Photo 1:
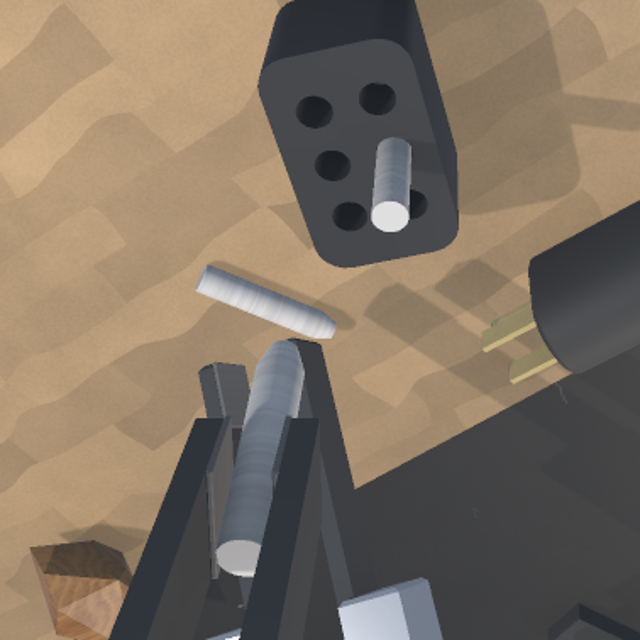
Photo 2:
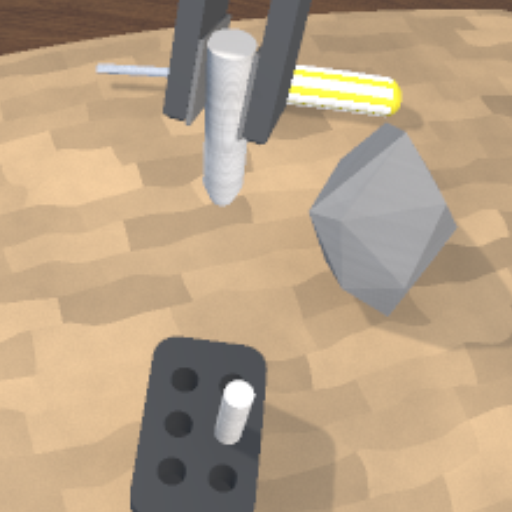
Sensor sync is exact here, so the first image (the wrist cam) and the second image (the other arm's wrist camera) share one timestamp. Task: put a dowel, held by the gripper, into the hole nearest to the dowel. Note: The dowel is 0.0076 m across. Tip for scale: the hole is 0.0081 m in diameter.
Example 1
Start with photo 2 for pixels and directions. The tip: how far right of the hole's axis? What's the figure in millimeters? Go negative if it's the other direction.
2.9
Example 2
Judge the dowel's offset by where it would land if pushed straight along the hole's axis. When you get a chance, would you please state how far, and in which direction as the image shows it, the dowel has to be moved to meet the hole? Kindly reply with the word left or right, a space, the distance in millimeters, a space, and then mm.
left 2.9 mm
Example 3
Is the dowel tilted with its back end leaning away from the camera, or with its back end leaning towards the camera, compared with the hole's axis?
Towards
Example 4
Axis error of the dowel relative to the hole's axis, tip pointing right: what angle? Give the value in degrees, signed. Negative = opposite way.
2
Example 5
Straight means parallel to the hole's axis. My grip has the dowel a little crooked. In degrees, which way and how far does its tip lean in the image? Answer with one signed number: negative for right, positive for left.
-2°
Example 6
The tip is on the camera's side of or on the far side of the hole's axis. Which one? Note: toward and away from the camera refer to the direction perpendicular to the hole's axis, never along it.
Far side
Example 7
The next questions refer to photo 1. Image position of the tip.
(284, 350)
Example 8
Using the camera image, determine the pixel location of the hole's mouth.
(314, 112)
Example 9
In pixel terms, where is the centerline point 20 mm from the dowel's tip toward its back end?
(265, 449)
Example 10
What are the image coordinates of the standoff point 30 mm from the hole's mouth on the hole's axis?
(300, 189)
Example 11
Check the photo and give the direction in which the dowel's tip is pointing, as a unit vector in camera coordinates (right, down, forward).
[0.03, -0.55, 0.84]
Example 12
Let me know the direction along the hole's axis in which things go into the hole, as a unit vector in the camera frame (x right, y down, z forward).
[0.00, -0.50, 0.87]
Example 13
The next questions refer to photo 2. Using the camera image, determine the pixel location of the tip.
(221, 196)
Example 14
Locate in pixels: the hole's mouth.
(184, 379)
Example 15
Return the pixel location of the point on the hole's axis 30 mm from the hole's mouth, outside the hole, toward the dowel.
(191, 327)
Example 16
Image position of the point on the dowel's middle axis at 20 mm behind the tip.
(226, 125)
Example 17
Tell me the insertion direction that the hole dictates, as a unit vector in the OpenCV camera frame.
[0.00, 0.48, 0.88]
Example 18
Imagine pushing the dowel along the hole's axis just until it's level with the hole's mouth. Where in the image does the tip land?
(195, 377)
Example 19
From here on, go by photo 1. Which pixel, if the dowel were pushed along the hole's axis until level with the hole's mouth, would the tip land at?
(325, 104)
